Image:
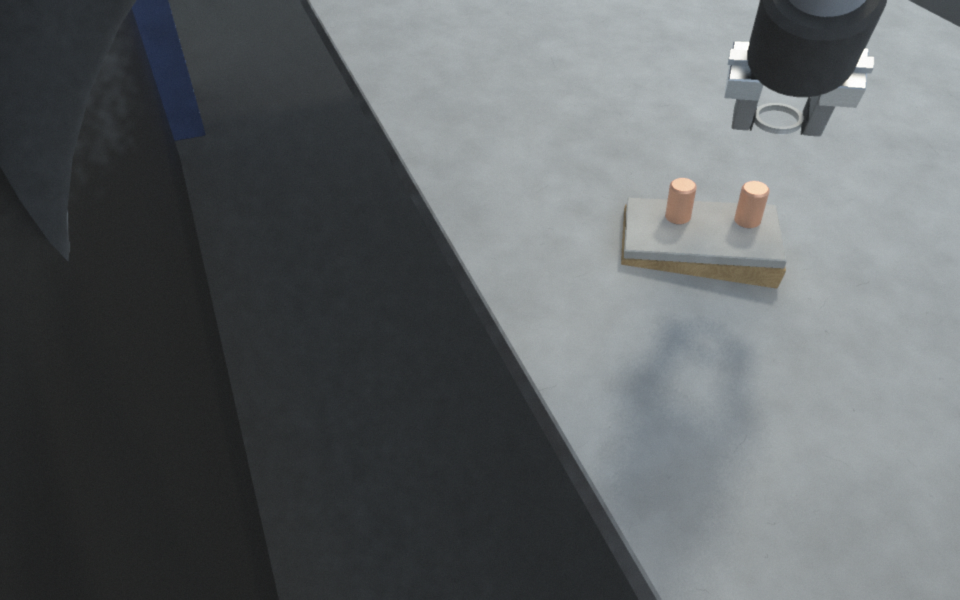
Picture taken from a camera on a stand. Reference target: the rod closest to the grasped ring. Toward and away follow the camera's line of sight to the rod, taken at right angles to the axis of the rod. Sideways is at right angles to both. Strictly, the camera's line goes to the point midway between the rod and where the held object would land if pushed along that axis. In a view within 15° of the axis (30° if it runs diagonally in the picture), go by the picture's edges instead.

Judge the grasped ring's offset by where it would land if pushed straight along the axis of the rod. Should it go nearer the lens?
No

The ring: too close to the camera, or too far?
Too close

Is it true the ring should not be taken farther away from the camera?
No

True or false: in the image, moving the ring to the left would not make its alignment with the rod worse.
True
